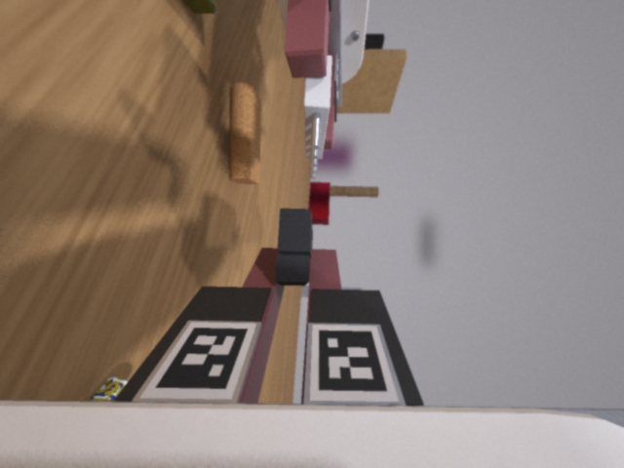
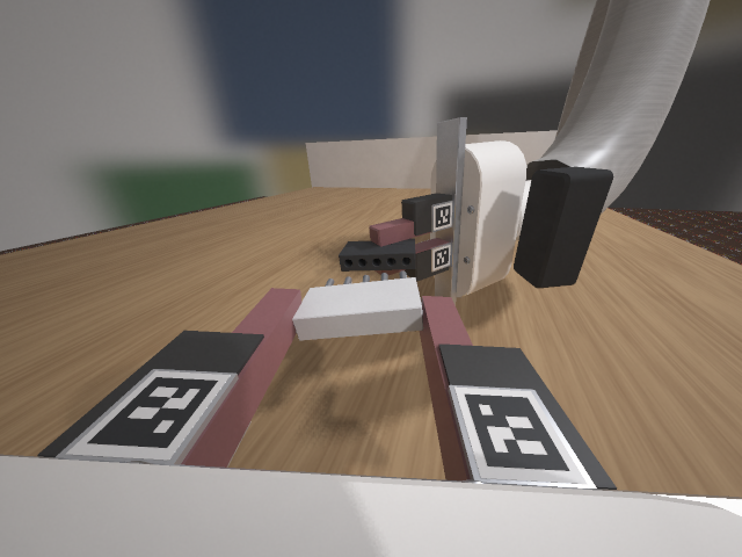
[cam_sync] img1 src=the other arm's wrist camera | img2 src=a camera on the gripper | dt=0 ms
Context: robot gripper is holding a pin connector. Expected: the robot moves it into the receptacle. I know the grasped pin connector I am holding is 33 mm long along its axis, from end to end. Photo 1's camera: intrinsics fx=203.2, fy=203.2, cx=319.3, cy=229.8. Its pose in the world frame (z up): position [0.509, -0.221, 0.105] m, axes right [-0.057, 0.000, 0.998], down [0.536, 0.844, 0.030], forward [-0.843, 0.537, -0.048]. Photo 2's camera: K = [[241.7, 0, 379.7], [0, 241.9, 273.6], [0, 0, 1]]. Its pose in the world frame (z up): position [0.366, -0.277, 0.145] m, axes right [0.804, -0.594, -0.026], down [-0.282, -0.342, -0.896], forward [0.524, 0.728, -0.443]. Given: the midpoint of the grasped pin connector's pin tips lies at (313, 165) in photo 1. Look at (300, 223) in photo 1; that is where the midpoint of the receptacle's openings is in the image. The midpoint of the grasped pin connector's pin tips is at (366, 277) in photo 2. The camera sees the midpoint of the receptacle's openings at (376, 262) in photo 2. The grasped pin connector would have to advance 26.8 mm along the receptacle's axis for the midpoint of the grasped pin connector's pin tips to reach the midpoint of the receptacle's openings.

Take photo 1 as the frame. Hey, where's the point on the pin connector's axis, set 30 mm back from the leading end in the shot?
(316, 102)

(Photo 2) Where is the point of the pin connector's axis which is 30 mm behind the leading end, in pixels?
(358, 318)

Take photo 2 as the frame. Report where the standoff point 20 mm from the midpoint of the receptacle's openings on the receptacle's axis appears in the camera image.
(371, 280)

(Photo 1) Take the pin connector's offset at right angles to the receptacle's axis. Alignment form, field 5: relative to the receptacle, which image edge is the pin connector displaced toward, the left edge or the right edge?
Right edge

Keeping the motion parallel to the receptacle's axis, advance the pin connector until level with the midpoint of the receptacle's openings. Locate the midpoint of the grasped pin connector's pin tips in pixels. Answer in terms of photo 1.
(311, 223)

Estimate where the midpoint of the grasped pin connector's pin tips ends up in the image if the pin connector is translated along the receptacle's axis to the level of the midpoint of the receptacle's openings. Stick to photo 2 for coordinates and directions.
(374, 254)

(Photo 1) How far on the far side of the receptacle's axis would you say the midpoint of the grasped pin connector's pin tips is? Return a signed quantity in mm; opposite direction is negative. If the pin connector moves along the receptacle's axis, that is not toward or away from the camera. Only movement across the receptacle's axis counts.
+0.3

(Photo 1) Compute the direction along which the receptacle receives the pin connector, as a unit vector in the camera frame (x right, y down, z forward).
[-0.02, 0.98, -0.19]

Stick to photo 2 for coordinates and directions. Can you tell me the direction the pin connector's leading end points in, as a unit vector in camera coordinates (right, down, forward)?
[0.03, -0.43, 0.90]

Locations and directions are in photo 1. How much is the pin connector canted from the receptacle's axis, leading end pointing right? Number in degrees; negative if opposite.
-0.9

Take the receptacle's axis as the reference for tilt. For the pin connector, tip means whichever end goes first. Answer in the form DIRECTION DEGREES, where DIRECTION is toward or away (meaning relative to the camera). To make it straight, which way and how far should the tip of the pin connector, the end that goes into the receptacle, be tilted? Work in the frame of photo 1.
toward 5.3

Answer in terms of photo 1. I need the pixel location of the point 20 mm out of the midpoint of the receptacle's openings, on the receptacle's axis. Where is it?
(302, 178)

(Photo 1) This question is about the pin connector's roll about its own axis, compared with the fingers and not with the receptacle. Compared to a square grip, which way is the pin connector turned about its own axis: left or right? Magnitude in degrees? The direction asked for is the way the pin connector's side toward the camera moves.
Right, 9.8°
